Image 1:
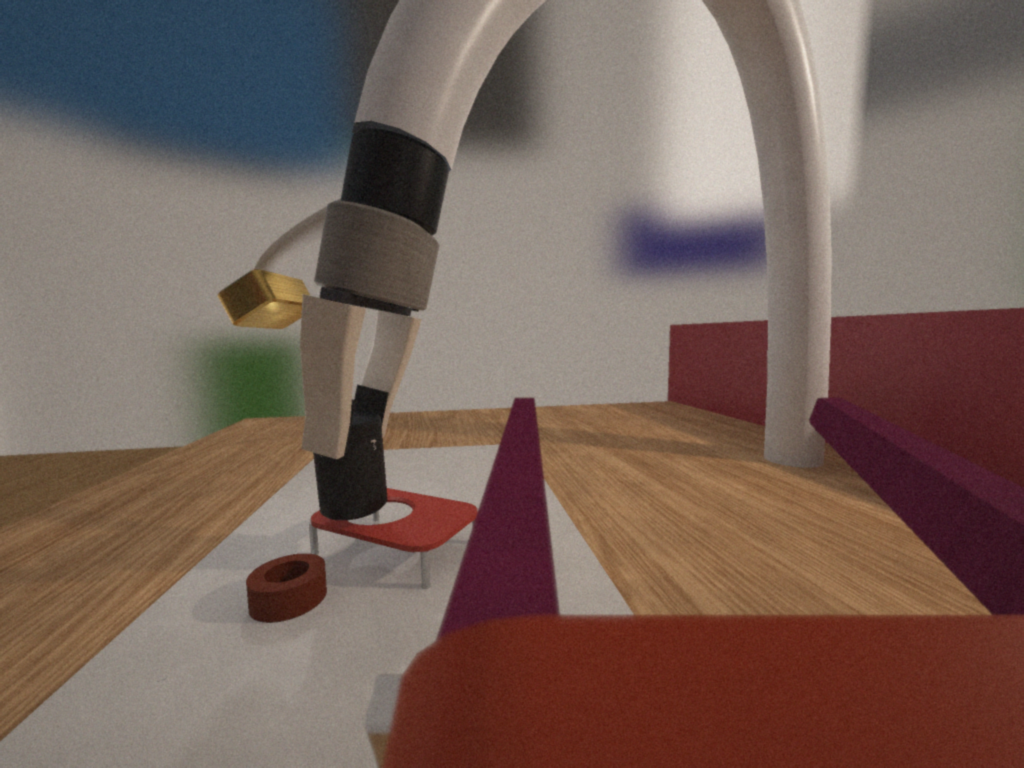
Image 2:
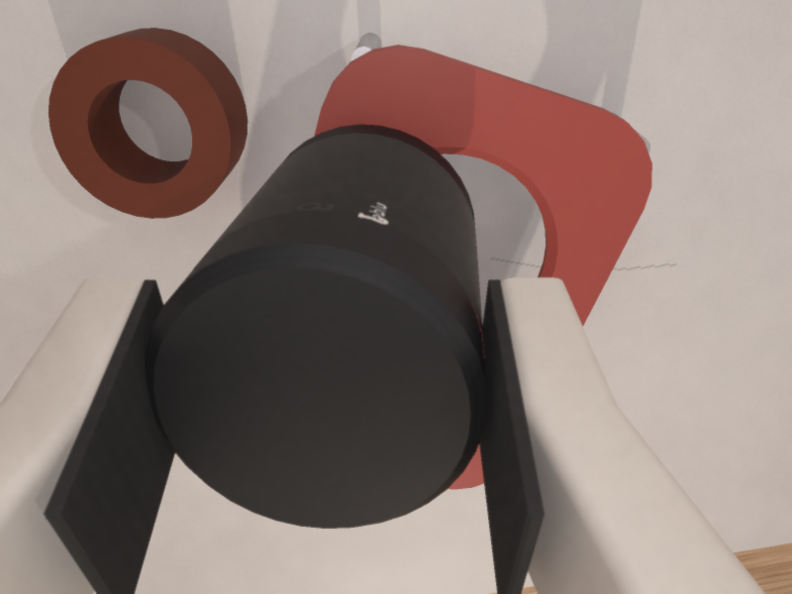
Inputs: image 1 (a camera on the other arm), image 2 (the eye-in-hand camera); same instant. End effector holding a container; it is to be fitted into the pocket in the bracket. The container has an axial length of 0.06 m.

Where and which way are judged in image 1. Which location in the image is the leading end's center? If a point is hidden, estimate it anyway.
x=354, y=506
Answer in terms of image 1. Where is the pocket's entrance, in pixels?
x=380, y=509
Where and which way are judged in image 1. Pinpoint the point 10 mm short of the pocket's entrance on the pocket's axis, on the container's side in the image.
x=379, y=495
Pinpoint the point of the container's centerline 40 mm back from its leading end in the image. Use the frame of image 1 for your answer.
x=349, y=448
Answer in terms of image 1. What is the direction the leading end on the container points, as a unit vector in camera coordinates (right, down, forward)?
[0.03, 0.99, 0.17]
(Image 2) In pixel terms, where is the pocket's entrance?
x=446, y=256
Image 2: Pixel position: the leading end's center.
x=368, y=228
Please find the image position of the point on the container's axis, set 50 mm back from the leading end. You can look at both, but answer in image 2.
x=325, y=365
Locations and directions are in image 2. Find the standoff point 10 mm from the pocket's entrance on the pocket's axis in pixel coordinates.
x=448, y=276
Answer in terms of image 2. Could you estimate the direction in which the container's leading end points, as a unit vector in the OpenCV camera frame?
[0.09, -0.46, 0.88]
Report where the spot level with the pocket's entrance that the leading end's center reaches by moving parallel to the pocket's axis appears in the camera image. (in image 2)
x=371, y=213
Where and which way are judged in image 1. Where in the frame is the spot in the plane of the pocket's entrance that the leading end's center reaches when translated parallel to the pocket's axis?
x=355, y=518
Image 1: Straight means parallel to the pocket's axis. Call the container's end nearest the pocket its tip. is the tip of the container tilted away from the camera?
yes
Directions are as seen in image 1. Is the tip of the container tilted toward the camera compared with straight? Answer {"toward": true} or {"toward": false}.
{"toward": false}
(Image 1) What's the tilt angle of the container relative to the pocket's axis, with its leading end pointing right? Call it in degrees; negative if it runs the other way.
2.2
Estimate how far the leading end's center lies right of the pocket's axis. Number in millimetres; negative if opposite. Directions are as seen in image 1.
-16.1
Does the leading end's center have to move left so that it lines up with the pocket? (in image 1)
No
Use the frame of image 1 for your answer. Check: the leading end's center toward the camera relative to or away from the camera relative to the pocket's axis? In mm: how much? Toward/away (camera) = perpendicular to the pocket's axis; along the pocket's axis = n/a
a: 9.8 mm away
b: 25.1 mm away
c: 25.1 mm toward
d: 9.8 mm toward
d
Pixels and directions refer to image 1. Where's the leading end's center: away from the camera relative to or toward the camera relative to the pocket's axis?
Toward
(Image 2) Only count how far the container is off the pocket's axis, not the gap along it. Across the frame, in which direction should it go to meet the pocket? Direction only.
right
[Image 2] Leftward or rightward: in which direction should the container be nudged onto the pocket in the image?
Rightward
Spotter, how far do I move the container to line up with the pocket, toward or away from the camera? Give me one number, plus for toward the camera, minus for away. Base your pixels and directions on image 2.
-9.7 mm
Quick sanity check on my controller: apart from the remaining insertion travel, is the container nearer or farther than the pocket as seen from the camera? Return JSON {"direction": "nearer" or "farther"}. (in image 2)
{"direction": "nearer"}
